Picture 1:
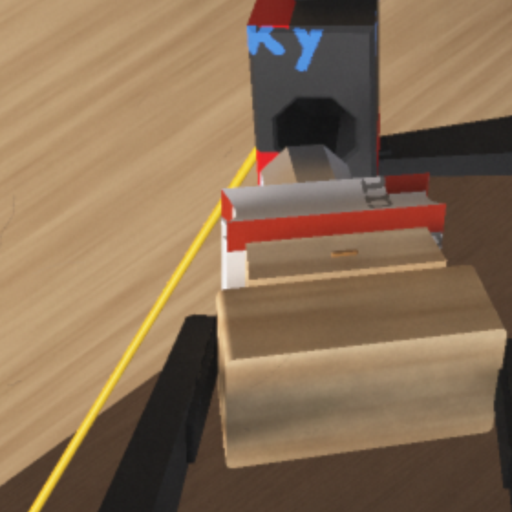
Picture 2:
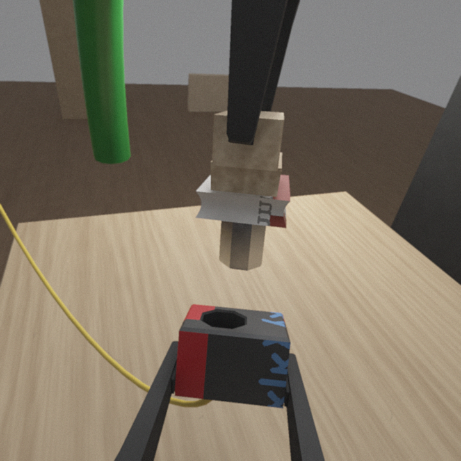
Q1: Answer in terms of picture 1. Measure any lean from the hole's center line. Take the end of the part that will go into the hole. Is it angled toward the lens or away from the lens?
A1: Away from the lens
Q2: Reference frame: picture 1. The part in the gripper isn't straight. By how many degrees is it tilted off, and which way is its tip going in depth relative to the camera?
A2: 3°, tip away from the camera
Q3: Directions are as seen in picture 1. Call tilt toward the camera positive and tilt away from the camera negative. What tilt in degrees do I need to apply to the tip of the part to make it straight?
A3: +3°
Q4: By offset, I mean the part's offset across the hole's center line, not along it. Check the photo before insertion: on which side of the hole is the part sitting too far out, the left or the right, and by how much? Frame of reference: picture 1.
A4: The left, 1.0 mm
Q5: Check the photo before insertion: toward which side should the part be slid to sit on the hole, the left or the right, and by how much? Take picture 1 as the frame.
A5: The right, 1.0 mm
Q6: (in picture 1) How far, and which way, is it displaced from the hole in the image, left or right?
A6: 1.0 mm left
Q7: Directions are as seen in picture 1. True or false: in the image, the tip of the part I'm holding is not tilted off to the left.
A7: False
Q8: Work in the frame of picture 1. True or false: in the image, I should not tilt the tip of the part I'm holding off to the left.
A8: True
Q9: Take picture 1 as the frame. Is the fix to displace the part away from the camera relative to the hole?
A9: Yes
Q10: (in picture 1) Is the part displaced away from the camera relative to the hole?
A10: No
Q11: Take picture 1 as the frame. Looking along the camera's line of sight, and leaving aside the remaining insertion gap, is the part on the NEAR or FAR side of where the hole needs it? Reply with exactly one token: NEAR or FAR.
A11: NEAR
